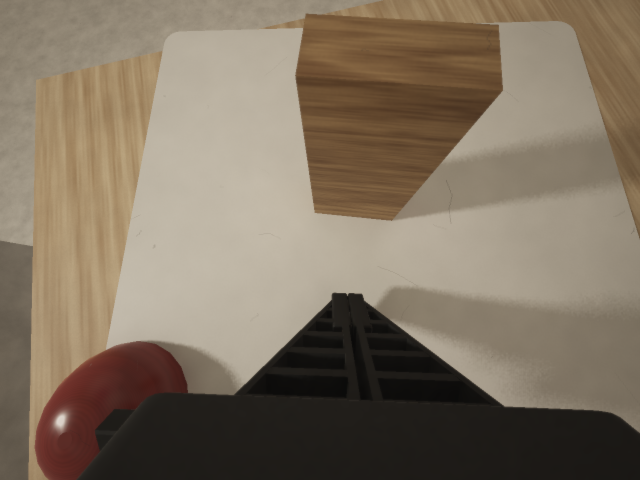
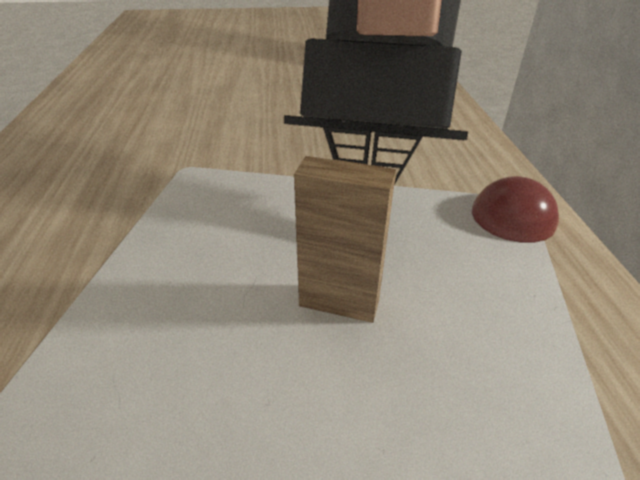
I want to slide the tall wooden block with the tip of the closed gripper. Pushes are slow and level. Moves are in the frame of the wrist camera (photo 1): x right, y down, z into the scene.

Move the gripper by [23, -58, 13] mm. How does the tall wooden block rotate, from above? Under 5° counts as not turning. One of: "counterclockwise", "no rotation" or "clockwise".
counterclockwise

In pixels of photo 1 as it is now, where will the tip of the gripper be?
[386, 195]

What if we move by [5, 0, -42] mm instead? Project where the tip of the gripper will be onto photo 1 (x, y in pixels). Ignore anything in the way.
[376, 344]

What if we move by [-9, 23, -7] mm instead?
[329, 361]

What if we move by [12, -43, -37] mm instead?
[393, 213]

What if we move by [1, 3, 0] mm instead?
[348, 313]

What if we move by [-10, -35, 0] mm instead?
[325, 236]
